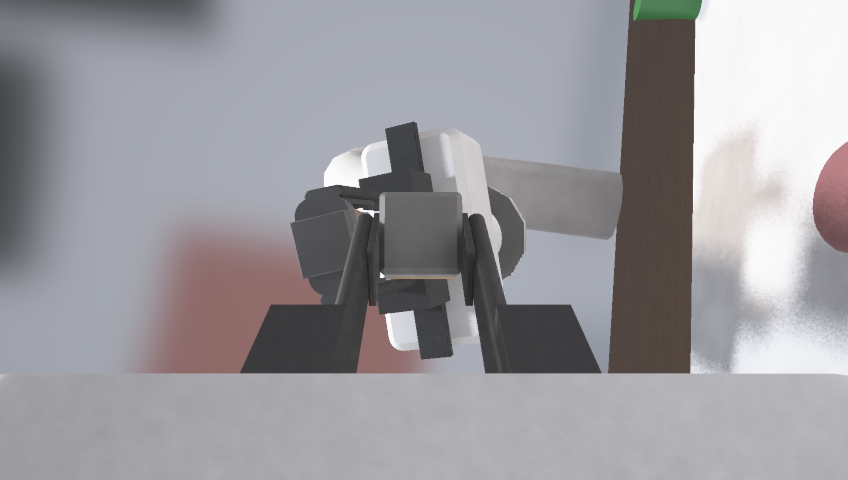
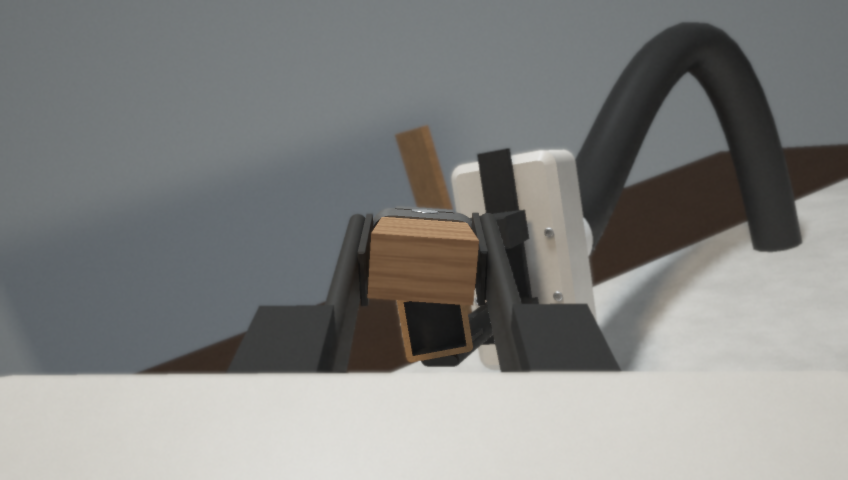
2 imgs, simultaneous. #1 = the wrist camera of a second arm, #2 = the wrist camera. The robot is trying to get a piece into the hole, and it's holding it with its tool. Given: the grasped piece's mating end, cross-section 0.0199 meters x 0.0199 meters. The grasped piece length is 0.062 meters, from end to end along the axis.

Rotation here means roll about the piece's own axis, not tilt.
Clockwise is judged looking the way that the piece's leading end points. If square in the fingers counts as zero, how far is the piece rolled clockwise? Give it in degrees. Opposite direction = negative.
4
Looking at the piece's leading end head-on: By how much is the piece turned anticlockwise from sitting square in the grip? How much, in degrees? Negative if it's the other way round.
4
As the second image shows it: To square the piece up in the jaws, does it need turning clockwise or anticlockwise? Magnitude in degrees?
Anticlockwise, 4°
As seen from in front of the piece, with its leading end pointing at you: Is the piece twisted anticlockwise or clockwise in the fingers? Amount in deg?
Anticlockwise, 4°
